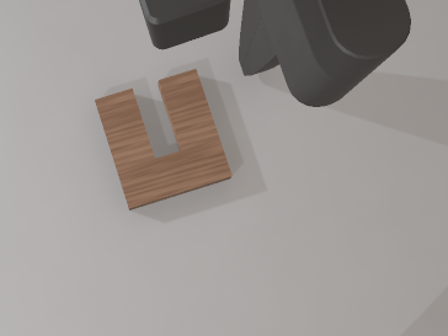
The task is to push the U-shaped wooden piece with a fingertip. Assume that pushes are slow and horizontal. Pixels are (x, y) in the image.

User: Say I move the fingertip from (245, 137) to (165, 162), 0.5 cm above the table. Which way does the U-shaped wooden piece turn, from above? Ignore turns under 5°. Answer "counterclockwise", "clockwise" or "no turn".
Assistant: clockwise
